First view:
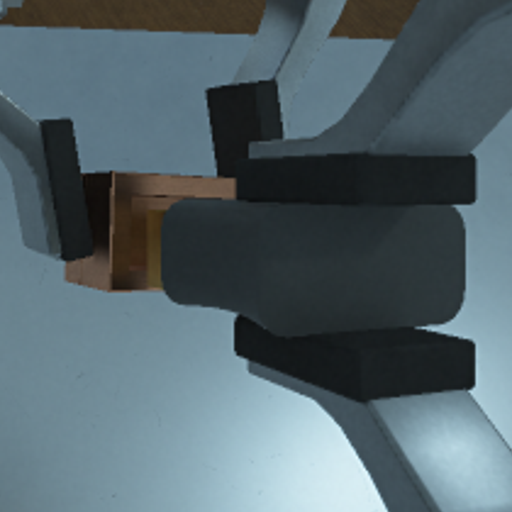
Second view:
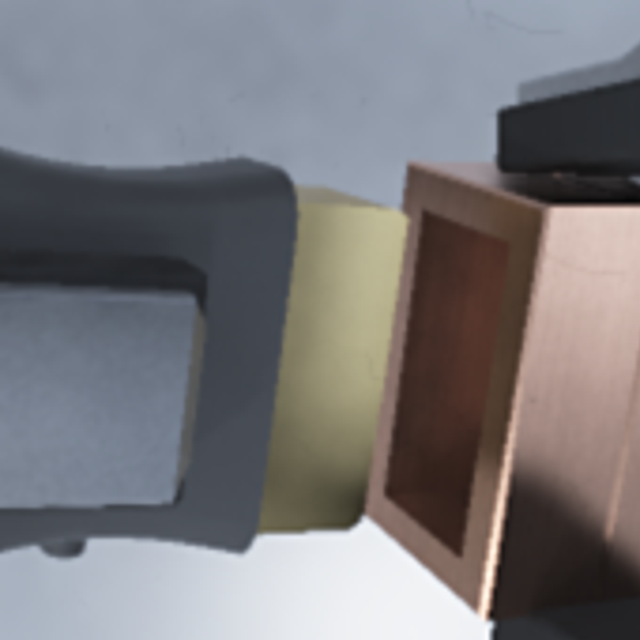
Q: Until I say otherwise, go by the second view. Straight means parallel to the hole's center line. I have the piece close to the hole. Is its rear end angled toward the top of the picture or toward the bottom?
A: Top

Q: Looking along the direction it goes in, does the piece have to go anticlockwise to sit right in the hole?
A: No

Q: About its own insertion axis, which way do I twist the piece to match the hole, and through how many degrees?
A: Clockwise, through 3 degrees.

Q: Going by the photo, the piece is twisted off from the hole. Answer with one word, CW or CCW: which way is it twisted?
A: CCW

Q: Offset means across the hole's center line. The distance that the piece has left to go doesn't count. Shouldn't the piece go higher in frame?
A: No

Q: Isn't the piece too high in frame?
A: Yes

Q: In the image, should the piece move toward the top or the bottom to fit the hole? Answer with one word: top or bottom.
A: bottom
